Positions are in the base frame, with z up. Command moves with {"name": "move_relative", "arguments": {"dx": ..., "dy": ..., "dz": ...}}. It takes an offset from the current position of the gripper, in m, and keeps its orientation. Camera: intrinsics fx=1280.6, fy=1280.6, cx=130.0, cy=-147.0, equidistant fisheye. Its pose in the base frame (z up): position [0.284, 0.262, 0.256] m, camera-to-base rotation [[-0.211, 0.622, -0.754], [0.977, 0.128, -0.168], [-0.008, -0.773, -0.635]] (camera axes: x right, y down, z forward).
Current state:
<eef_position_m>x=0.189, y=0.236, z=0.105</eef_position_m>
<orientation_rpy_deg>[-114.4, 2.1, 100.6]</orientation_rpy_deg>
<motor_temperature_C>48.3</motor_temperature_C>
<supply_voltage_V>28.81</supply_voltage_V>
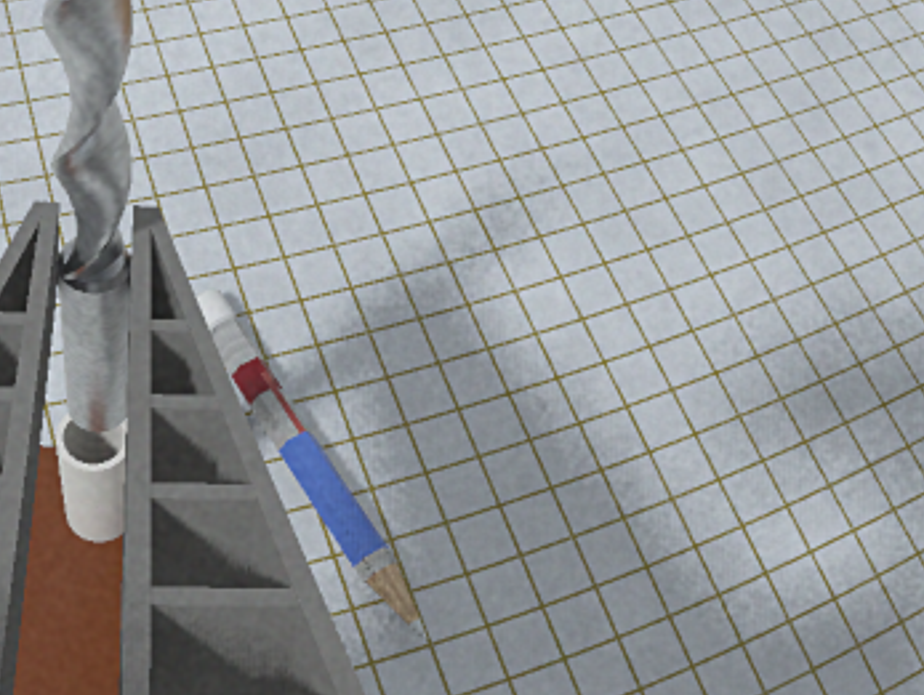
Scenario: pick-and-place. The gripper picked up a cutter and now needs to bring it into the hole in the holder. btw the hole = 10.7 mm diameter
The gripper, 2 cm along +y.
{"name": "move_relative", "arguments": {"dx": 0.000, "dy": 0.020, "dz": 0.000}}
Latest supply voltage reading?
28.81 V
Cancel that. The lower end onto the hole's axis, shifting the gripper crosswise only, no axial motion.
{"name": "move_relative", "arguments": {"dx": 0.000, "dy": -0.001, "dz": 0.000}}
